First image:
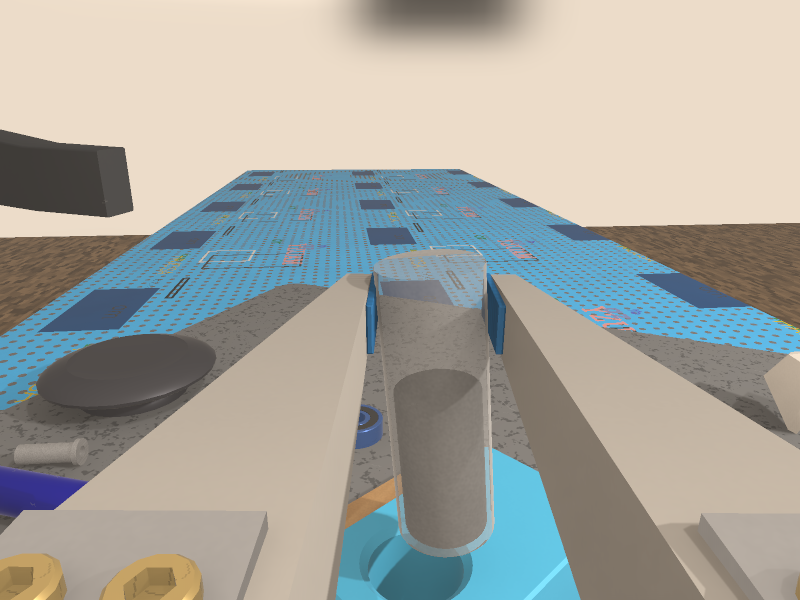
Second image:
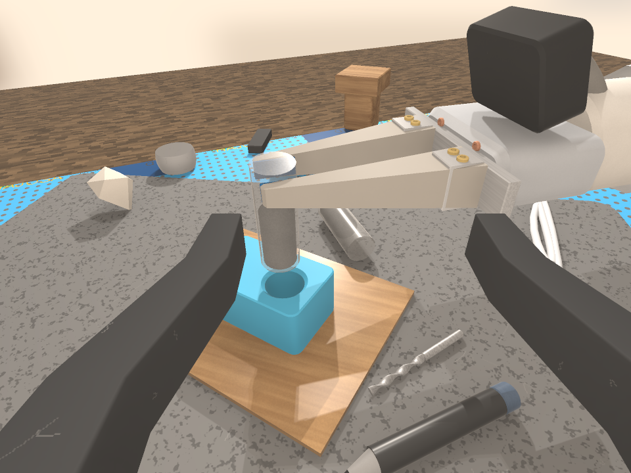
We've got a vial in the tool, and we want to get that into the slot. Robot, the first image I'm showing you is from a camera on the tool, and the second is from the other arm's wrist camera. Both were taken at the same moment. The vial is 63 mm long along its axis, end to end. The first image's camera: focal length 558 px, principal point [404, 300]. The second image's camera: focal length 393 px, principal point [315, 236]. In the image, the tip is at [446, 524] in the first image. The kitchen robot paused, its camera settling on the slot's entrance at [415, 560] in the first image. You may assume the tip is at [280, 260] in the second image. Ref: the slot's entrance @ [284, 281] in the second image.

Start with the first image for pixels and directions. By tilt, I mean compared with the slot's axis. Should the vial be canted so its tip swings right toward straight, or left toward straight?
Left
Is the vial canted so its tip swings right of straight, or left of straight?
Right
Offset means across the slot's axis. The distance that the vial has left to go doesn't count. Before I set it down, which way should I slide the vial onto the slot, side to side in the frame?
Left
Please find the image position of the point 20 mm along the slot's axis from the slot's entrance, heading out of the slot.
[416, 490]
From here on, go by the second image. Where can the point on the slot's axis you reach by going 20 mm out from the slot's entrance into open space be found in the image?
[281, 254]
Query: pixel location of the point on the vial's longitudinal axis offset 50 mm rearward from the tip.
[274, 186]
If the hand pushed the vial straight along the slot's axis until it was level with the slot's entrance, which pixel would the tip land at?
[282, 273]
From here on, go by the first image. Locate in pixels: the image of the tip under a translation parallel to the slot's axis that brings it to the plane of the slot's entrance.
[445, 560]
